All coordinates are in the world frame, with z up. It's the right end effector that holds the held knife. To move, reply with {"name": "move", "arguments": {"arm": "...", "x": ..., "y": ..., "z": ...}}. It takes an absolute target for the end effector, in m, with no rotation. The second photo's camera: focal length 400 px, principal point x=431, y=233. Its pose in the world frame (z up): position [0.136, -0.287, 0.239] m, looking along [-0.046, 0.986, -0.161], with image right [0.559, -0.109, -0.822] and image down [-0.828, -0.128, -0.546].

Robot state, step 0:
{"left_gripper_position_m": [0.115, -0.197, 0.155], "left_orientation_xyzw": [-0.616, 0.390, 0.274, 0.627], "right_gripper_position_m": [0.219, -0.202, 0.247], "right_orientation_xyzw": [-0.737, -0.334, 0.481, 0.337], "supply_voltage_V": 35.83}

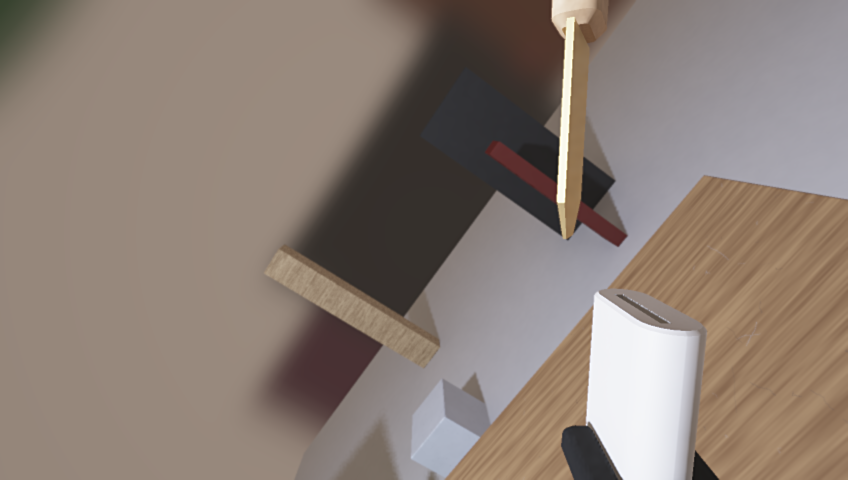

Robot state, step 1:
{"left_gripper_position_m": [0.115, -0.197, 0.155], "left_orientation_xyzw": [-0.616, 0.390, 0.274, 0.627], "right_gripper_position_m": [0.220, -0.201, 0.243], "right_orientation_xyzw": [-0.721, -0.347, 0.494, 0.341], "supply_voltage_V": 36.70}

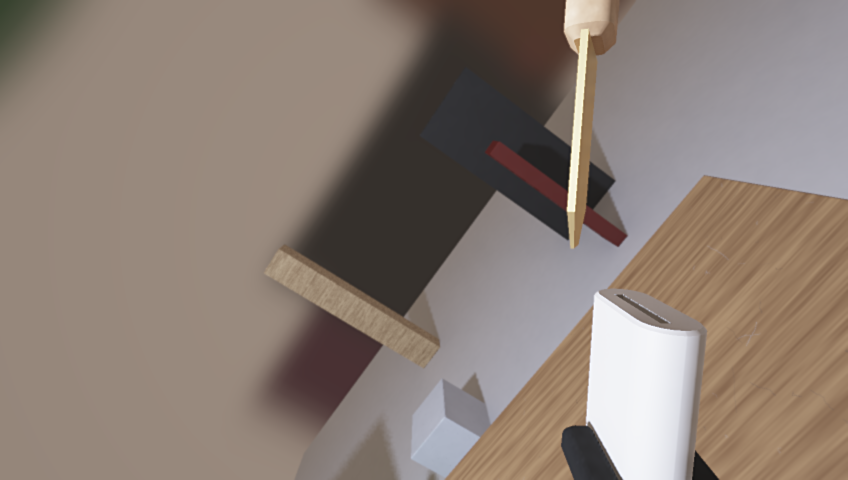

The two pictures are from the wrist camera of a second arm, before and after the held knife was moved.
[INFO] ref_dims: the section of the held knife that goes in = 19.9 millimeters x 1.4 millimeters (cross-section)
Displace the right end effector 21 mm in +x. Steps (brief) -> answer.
Now at [0.220, -0.201, 0.243]
Move by [0.021, 0.000, 0.000]
x: 0.220 + 0.021 = 0.241
y: -0.201 + 0.000 = -0.201
z: 0.243 + 0.000 = 0.243
Answer: {"name": "move", "arguments": {"arm": "right", "x": 0.241, "y": -0.201, "z": 0.243}}
